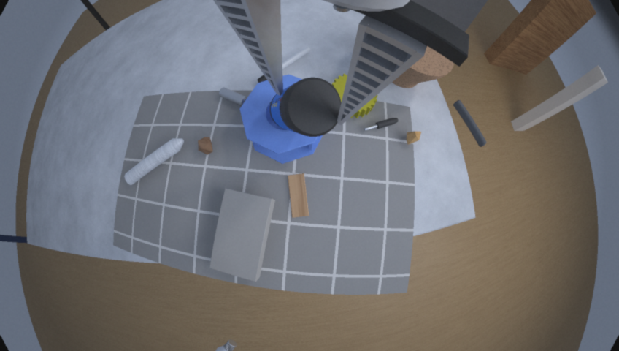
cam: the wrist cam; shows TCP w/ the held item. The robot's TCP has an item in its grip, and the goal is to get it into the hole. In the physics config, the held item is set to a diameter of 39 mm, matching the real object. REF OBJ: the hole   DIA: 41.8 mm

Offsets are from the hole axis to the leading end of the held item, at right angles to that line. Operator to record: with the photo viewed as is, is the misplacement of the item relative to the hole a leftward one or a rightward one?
Rightward
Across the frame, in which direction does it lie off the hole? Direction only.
right
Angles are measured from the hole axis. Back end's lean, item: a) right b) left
a
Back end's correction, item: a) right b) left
b
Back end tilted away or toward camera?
toward
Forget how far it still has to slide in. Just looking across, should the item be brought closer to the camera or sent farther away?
farther away
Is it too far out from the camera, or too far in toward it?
Too far in toward the camera, 5.5 mm.
